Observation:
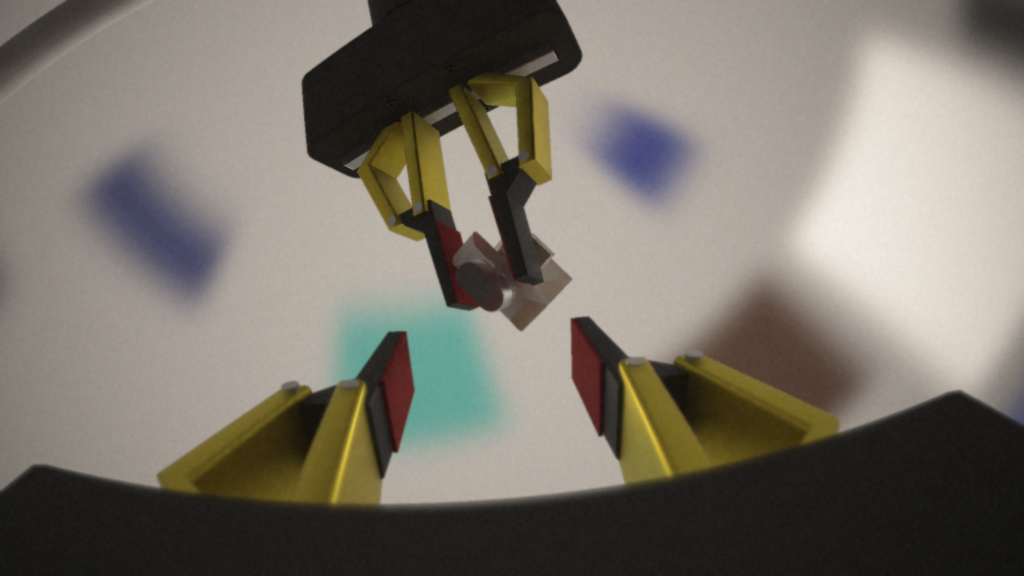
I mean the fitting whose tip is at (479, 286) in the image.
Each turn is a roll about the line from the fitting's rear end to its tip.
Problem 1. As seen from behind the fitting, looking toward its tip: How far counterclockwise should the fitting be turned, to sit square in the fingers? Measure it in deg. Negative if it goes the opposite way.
25
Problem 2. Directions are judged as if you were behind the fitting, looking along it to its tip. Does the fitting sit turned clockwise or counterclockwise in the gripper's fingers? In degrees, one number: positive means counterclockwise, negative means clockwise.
-25
